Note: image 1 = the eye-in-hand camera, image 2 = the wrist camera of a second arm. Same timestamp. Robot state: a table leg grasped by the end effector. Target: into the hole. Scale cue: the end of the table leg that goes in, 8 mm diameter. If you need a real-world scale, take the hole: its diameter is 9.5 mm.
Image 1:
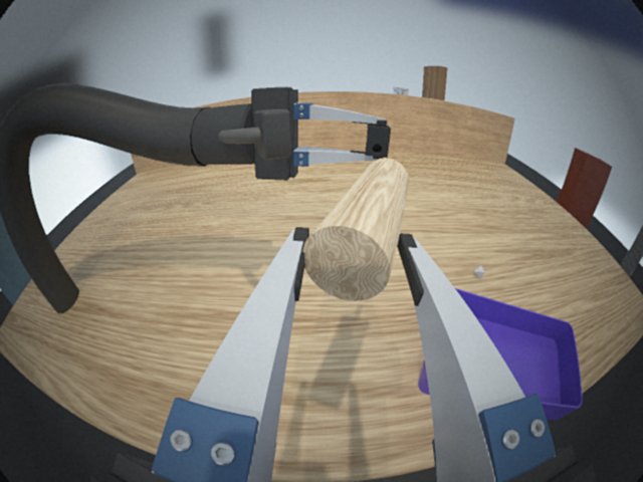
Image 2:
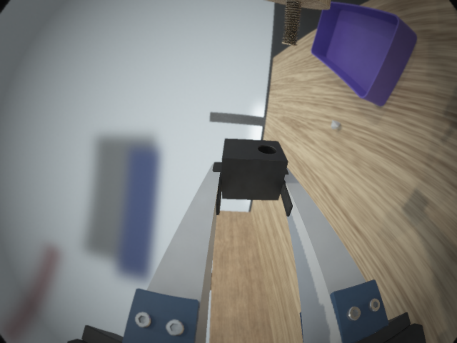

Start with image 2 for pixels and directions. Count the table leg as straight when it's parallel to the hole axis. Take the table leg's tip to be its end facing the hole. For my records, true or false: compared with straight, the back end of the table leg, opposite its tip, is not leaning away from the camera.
True
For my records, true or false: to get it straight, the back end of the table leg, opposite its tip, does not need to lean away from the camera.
False
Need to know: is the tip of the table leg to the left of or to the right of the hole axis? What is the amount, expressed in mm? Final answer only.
right, 5.4 mm
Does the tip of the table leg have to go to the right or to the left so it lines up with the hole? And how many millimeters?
left, 5.4 mm
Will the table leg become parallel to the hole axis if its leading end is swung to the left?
no
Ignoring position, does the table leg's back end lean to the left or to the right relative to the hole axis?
right
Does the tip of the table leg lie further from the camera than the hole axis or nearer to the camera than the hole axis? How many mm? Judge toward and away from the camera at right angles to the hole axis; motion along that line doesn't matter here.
further, 10.3 mm
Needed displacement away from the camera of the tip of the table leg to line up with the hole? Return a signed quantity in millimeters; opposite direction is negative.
-10.3
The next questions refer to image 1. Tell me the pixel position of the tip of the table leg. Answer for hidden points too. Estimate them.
(390, 172)
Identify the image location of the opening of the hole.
(377, 148)
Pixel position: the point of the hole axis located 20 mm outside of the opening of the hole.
(378, 152)
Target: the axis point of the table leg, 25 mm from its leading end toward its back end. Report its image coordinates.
(386, 180)
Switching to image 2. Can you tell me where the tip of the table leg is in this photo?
(289, 44)
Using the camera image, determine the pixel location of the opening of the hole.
(267, 149)
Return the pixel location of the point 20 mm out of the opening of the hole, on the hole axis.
(272, 112)
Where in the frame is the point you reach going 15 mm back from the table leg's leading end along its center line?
(292, 16)
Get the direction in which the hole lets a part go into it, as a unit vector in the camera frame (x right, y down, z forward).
[-0.02, 0.81, 0.58]
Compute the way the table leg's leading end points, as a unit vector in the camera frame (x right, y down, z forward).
[0.00, 0.67, 0.74]
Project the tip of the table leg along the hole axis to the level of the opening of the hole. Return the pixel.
(278, 143)
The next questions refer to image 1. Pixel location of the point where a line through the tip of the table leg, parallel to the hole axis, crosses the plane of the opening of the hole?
(384, 156)
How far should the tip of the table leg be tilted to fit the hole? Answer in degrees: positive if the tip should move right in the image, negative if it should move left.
-12.7°
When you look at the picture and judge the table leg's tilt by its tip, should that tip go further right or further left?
The tip should go further left.
